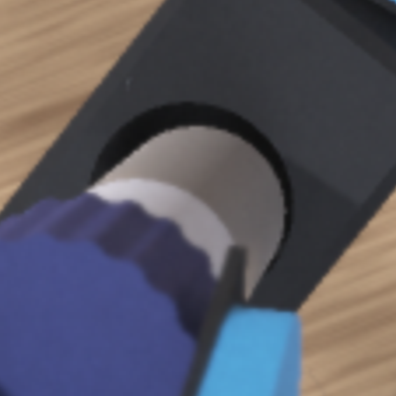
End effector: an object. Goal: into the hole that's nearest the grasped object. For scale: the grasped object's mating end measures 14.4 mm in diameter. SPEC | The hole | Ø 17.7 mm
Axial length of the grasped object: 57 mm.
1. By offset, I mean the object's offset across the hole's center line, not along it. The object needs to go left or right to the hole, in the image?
Left

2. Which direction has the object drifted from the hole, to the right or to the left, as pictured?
It has drifted to the right.
